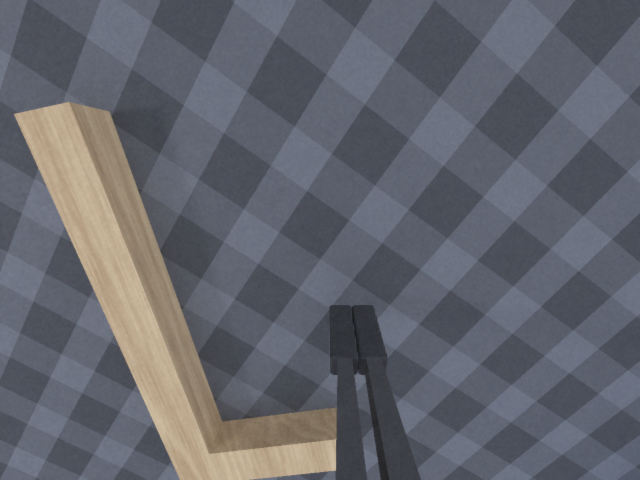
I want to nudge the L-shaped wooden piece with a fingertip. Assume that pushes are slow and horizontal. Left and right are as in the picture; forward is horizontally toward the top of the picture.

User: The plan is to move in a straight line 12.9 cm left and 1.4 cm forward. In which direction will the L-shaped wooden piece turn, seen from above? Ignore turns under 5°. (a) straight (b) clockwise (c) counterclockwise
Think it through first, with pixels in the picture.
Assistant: The push goes from (351, 312) to (20, 277).
In the picture, it goes mostly left.
The center of mass is at (189, 360).
The push's line passes above the center of mass.
Pushing left, above the center of mass, turns it counterclockwise.
Answer: c
